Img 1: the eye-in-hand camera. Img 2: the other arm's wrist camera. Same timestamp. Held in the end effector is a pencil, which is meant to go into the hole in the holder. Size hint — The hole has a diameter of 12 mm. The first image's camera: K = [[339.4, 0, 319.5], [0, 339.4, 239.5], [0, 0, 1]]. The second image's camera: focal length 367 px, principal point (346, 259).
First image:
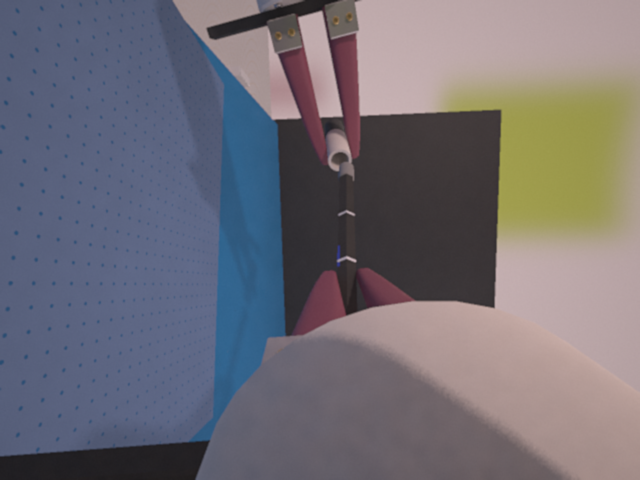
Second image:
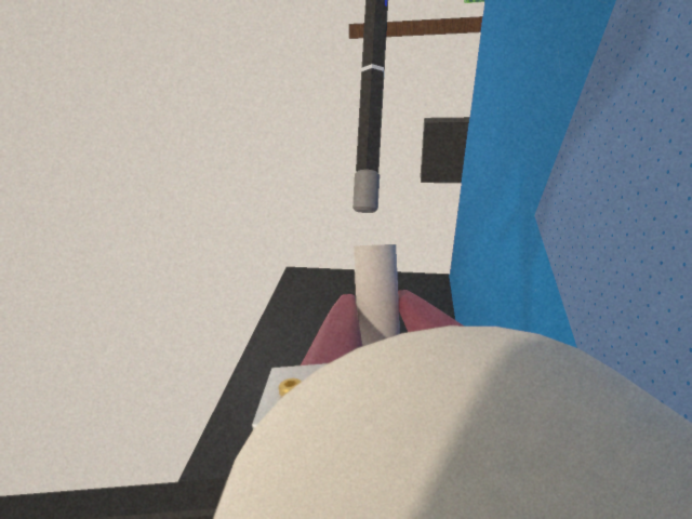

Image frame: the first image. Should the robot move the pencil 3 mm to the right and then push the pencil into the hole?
Not yet. That move goes the wrong way. Tilt the pencil's back end 6° to the right and 4° nearer to the camera, pivoting on its leading end. Shift the pencil 3 mm to the left. Then push it straight in.
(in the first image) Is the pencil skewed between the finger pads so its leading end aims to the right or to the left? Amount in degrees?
Right, 6°
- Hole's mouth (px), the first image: (340, 160)
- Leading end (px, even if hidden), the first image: (346, 167)
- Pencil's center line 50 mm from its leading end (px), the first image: (346, 216)
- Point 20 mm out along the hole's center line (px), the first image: (342, 173)
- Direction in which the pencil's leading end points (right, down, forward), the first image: [0.05, -0.67, 0.74]
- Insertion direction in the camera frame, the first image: [-0.03, -0.60, 0.80]
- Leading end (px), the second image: (365, 211)
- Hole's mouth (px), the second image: (374, 245)
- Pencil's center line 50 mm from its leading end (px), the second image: (372, 77)
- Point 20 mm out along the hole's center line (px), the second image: (372, 190)
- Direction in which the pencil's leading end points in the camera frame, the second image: [-0.06, 1.00, -0.03]
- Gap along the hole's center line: 12 mm
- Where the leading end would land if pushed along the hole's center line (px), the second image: (366, 245)
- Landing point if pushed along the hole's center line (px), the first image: (344, 159)
